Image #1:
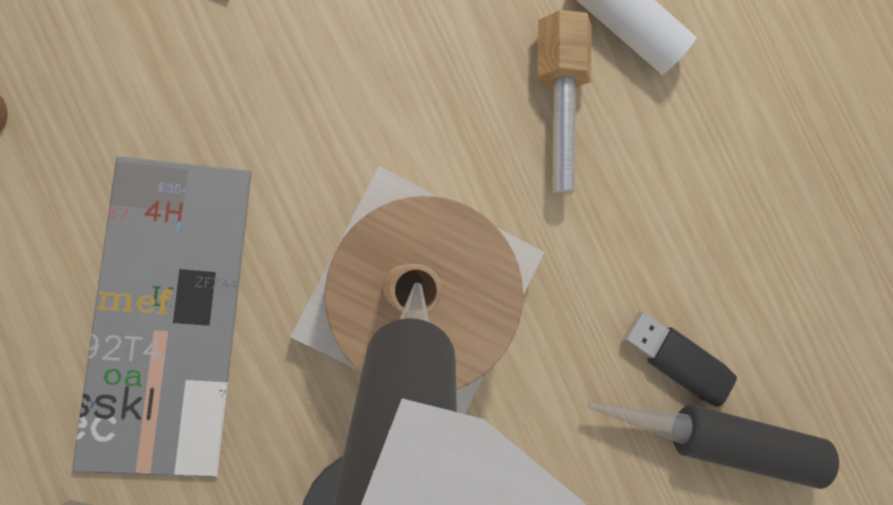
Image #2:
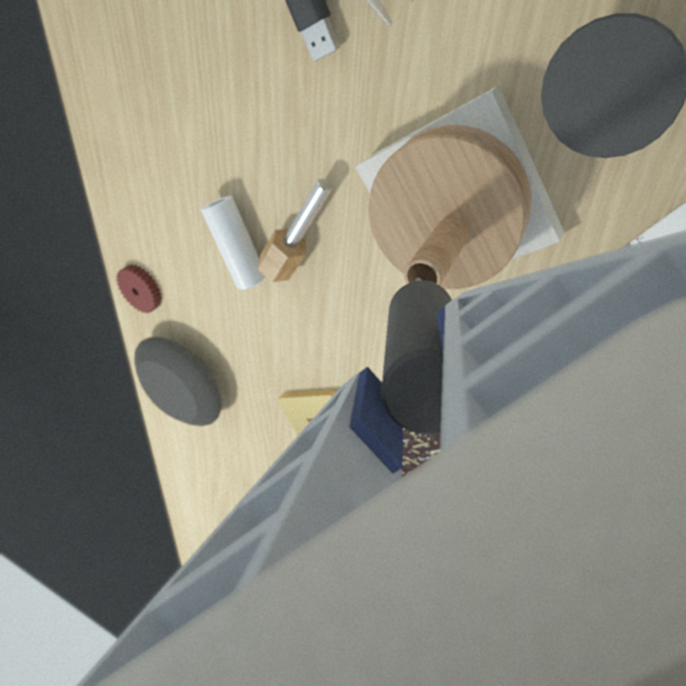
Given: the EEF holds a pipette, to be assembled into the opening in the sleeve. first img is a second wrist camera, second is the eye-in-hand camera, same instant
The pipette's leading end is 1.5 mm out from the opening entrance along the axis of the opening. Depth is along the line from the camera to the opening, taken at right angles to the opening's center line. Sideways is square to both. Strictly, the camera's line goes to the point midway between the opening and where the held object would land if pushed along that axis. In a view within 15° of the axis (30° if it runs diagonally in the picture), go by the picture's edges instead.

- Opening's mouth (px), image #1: (415,290)
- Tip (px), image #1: (417,286)
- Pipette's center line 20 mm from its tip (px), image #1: (414,321)
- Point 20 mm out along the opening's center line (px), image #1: (424,293)
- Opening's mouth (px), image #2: (422,277)
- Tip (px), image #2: (418,280)
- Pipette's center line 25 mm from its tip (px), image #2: (420,300)
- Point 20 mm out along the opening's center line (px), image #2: (402,305)
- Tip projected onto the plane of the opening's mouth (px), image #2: (419,278)
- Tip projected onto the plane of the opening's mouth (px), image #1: (417,286)
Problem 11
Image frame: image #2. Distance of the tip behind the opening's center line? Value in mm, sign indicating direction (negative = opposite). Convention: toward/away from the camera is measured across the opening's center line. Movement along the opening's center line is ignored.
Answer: 1.0
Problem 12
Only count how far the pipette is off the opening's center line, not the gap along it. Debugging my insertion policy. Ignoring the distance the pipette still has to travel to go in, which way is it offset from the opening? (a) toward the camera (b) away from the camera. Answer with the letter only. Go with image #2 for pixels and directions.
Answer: b
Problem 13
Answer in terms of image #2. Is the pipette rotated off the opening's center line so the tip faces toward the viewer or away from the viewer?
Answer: Away
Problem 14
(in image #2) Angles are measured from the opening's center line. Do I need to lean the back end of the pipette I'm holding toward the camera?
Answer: No.
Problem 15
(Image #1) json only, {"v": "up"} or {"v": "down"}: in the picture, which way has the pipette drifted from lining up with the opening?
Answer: {"v": "up"}
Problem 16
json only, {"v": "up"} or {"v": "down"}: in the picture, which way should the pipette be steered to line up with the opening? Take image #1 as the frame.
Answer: {"v": "down"}
